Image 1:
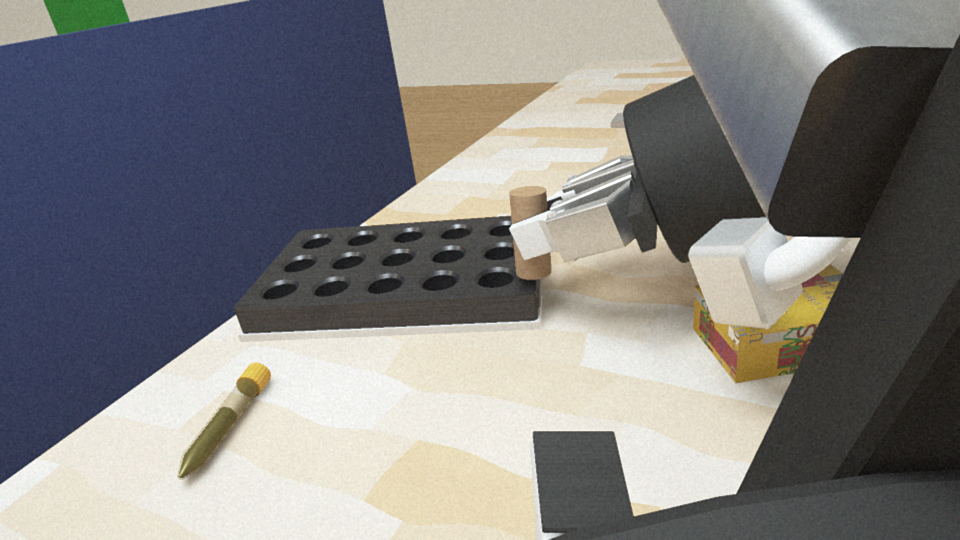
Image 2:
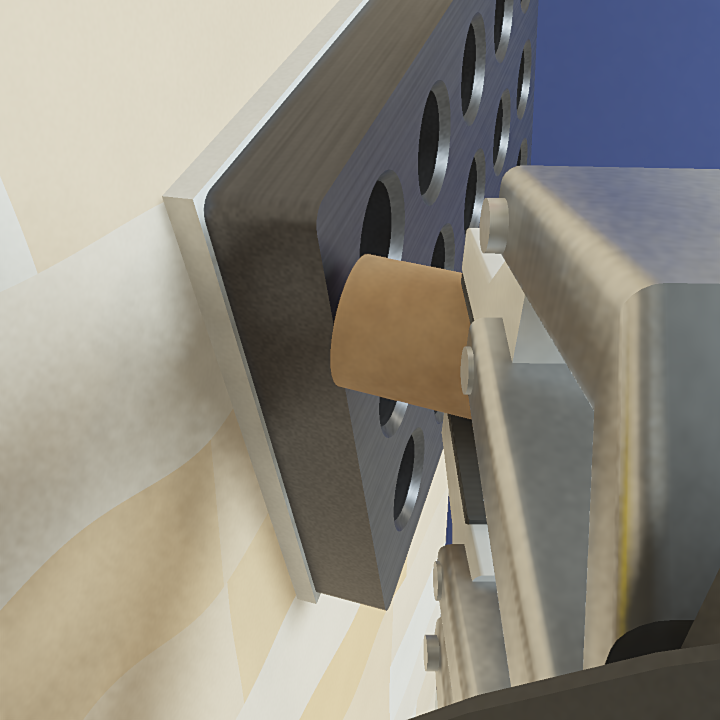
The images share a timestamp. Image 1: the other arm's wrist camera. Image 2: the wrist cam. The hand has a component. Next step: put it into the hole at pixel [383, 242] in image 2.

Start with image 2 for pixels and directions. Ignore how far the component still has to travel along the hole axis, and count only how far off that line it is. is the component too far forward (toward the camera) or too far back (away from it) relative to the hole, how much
too far forward, 17 mm
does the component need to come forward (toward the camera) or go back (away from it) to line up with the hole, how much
back, 17 mm
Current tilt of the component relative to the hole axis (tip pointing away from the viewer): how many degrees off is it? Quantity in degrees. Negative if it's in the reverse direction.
-2.9
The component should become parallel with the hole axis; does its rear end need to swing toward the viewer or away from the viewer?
toward
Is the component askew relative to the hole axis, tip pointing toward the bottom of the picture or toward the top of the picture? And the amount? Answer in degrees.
4.3° up
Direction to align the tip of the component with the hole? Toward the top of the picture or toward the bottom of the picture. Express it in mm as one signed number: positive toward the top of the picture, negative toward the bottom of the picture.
12
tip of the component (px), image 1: (533, 272)
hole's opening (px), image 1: (495, 277)
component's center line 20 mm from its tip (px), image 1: (531, 236)
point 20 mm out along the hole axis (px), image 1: (491, 243)
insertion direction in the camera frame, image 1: [0.12, 0.88, 0.46]
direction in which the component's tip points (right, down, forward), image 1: [0.10, 0.92, 0.38]
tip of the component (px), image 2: (354, 320)
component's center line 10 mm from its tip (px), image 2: (424, 336)
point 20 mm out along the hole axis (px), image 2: (510, 256)
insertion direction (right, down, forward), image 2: [-0.94, -0.15, 0.31]
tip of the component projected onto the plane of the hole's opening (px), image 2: (336, 318)
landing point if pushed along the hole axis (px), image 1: (534, 276)
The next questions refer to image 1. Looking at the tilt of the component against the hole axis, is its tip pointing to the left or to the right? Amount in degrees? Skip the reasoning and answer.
1.1° left
